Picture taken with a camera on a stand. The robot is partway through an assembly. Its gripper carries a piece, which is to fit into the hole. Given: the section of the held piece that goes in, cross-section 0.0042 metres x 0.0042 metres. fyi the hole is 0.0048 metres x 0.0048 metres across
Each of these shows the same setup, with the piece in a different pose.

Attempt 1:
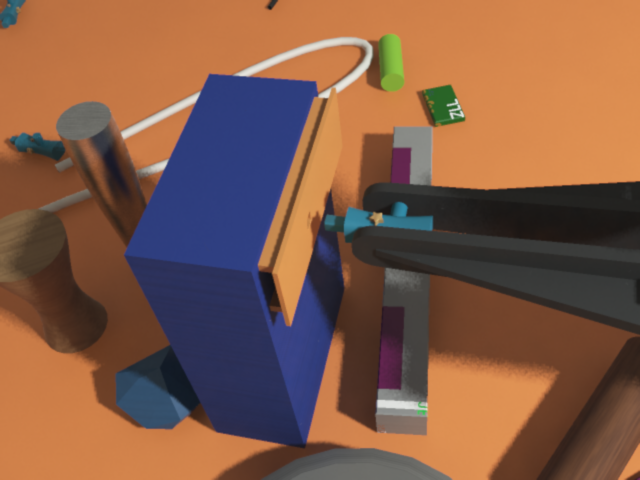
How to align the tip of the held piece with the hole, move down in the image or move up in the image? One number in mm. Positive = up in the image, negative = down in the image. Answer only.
0
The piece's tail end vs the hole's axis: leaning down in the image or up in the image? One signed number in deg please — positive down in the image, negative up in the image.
0
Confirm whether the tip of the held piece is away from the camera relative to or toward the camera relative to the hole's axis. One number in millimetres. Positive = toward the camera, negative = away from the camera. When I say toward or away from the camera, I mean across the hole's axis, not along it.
0
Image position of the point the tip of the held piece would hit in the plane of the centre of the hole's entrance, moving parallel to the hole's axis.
(309, 220)
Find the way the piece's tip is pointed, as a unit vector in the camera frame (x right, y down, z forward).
[-0.97, -0.12, 0.22]

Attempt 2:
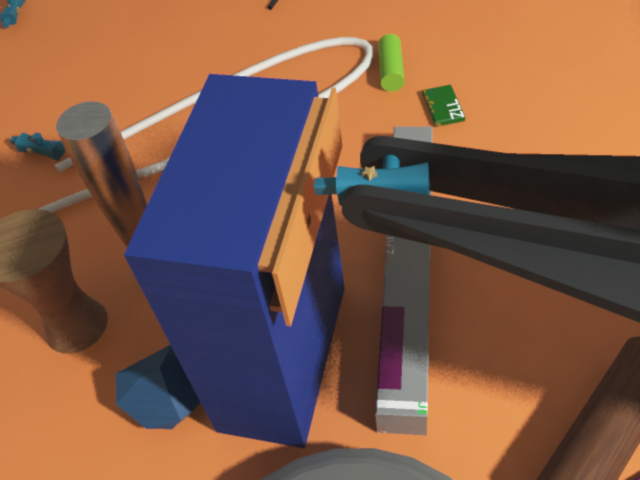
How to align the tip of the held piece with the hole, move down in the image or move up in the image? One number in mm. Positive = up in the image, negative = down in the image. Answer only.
-11
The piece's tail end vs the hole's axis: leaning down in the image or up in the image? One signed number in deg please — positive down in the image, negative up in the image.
-8
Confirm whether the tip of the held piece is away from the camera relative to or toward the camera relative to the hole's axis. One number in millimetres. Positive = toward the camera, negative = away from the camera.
+18
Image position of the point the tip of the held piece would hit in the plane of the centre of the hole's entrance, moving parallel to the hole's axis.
(299, 184)
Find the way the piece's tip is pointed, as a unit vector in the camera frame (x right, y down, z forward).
[-0.98, 0.02, 0.17]

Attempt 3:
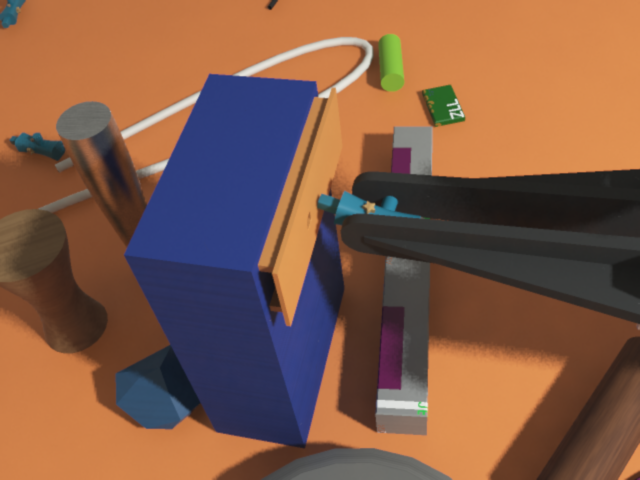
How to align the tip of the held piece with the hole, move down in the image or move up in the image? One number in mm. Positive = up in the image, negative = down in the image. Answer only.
-7
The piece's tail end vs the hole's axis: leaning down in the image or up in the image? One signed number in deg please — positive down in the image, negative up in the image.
+12
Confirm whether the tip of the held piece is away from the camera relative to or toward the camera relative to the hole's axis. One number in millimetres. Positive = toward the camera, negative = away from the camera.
-8
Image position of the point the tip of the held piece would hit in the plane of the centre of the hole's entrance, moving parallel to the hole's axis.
(317, 200)
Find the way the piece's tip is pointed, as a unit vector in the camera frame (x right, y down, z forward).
[-0.94, -0.32, 0.10]

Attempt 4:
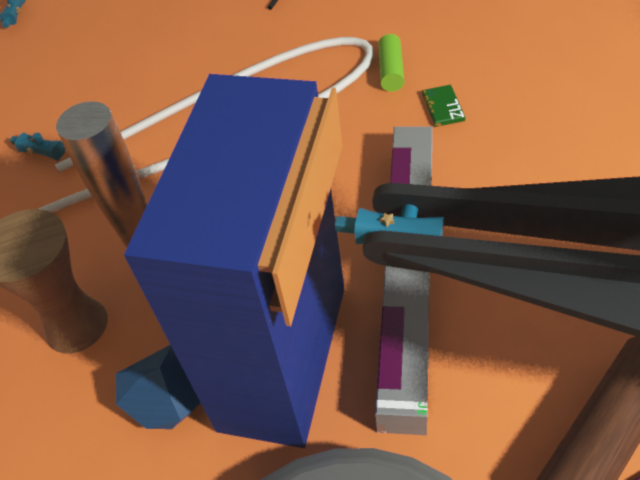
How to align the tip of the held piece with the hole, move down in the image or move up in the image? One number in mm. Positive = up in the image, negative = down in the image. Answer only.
0
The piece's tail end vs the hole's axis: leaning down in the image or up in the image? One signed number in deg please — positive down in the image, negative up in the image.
0
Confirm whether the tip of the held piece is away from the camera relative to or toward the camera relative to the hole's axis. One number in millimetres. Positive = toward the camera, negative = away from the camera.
0
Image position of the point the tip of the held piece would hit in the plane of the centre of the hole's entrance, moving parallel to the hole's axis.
(309, 220)
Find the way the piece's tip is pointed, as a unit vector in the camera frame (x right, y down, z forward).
[-0.97, -0.12, 0.22]

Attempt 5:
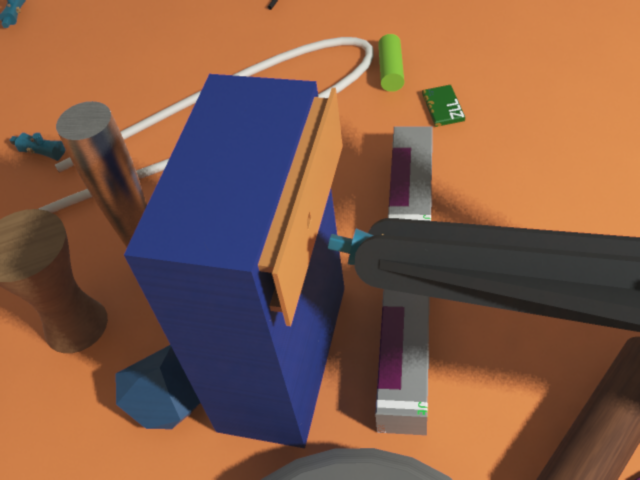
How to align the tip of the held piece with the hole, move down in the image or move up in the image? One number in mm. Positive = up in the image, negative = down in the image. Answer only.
+6
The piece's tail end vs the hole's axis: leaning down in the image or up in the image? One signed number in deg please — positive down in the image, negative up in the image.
+7
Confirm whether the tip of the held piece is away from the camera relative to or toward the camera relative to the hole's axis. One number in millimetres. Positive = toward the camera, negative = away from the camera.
+4
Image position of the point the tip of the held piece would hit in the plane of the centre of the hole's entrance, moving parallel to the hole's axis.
(303, 238)
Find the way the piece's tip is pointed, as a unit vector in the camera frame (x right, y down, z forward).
[-0.97, -0.23, 0.07]

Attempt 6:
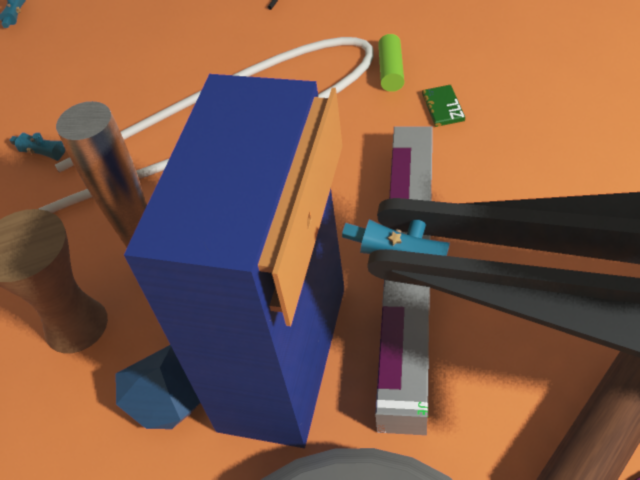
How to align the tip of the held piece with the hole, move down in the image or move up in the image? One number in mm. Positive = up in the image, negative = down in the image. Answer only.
+2
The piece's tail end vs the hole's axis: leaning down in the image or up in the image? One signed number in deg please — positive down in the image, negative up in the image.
+10
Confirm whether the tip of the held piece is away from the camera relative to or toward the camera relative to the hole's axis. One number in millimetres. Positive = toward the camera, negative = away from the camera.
-2
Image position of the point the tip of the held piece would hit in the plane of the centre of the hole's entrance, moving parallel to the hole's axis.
(309, 226)
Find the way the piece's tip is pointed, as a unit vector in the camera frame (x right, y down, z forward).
[-0.95, -0.28, 0.11]

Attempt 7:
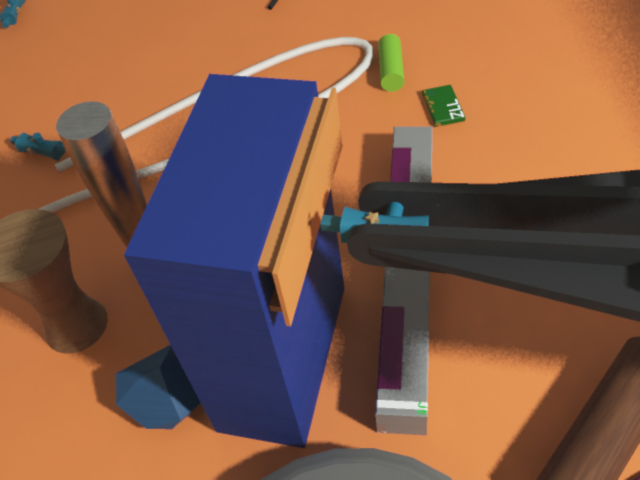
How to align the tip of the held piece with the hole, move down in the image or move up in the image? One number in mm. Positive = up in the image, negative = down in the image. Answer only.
0
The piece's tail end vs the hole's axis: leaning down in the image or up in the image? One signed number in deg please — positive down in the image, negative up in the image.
0
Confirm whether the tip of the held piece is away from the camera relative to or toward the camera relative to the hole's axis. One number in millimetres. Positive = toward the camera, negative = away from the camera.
0
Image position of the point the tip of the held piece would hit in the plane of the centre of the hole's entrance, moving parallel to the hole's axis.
(309, 221)
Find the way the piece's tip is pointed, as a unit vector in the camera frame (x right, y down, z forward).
[-0.97, -0.11, 0.22]
